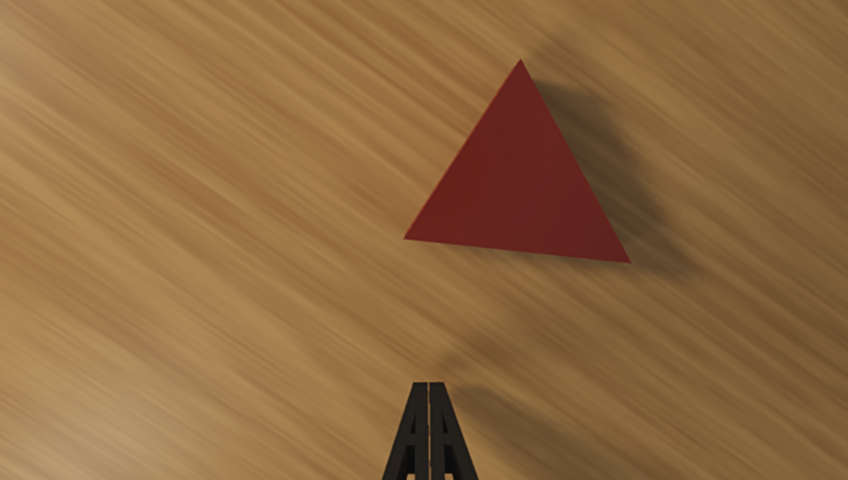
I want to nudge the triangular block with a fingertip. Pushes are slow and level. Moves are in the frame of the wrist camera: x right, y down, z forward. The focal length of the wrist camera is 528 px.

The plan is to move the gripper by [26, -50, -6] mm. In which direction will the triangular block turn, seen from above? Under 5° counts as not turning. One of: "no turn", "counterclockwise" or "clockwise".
counterclockwise

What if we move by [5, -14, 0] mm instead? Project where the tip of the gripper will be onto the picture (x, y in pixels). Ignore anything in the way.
[447, 333]

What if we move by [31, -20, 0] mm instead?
[553, 307]

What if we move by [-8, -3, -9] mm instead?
[392, 385]
